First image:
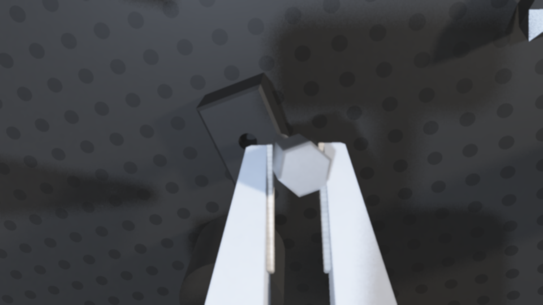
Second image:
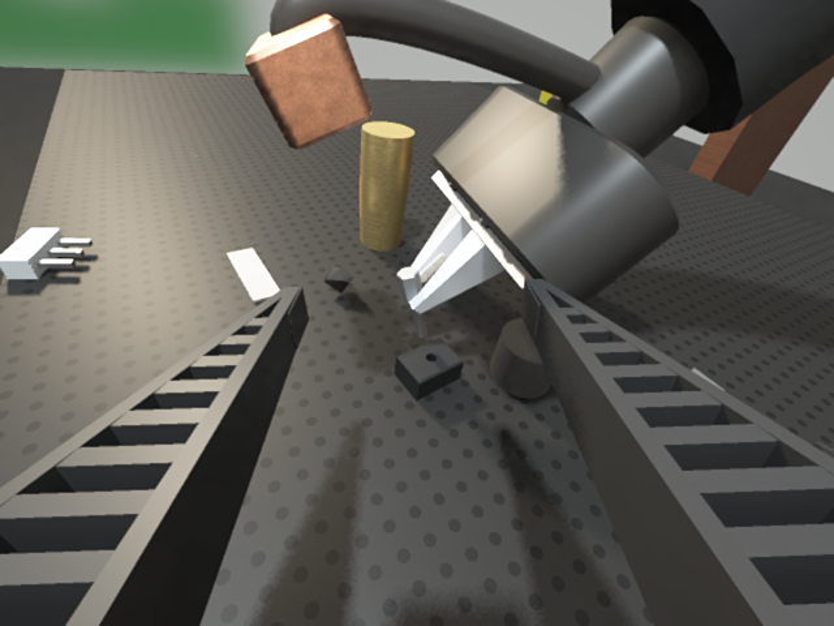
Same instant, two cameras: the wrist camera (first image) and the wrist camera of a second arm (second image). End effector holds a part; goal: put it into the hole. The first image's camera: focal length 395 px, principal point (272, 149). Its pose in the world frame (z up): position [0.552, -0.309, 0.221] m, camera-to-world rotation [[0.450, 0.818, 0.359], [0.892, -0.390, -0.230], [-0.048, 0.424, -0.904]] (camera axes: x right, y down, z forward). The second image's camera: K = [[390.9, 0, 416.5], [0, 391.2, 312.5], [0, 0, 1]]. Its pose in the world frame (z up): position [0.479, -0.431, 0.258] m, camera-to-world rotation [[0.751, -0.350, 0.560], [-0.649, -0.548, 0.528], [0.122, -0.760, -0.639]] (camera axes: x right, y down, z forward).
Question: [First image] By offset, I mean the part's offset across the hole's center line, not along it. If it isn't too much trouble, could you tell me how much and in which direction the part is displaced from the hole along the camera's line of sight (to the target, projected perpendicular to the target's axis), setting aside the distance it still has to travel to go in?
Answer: 4.6 mm toward the camera

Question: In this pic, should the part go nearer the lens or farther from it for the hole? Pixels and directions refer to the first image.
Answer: Farther
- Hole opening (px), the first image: (247, 141)
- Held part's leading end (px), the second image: (422, 334)
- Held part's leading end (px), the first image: (281, 143)
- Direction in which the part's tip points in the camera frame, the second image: [0.20, 0.79, 0.58]
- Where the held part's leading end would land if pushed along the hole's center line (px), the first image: (281, 133)
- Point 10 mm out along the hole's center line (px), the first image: (244, 156)
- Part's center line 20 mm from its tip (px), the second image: (414, 303)
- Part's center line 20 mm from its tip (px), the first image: (291, 154)

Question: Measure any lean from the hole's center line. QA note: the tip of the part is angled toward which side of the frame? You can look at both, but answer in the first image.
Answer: Left

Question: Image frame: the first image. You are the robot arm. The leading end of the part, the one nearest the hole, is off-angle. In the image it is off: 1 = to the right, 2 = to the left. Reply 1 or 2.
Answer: 2
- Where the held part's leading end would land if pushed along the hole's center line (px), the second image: (420, 344)
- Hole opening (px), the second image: (431, 357)
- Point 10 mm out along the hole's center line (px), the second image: (434, 343)
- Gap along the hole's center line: 7.3 mm

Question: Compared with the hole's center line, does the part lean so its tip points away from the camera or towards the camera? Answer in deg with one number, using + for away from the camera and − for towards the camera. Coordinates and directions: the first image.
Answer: 18

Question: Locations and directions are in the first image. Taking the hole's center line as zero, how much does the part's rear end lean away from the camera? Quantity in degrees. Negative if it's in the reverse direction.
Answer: -18

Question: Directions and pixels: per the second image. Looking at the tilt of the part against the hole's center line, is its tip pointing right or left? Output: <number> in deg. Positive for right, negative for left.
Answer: 19

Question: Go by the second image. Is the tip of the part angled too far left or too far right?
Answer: Too far right

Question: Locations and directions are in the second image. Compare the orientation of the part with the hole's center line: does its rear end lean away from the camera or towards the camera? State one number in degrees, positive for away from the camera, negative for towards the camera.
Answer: 1
